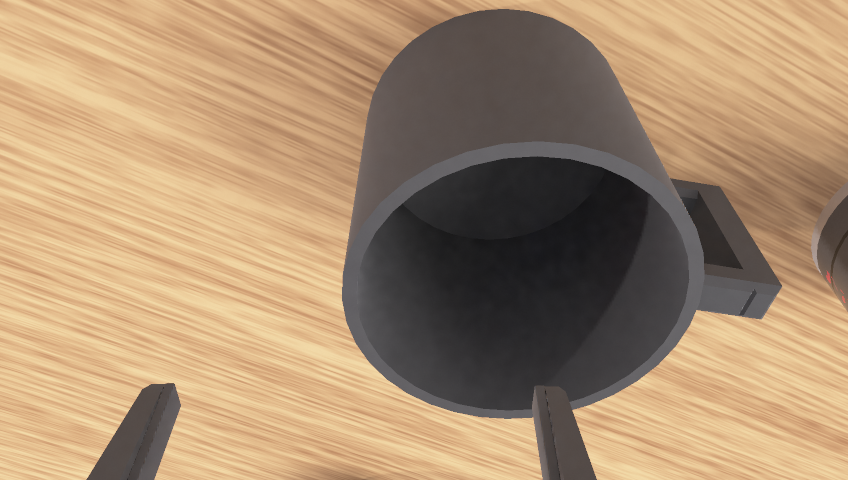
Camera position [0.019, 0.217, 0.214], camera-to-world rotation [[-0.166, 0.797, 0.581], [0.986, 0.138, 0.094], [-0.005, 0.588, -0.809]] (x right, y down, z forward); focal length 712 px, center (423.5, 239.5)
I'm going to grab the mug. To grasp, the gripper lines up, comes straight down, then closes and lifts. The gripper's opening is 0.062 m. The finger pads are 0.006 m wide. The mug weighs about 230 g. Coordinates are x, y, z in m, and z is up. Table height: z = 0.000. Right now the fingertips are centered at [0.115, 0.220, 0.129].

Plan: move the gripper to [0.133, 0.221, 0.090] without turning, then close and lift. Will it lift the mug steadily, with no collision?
No

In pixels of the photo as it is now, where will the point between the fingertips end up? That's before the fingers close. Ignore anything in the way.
[362, 318]

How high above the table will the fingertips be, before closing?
0.090 m

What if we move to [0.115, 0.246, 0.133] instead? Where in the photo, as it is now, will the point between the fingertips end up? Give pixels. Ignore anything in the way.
[499, 426]

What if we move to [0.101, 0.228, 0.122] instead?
[415, 312]
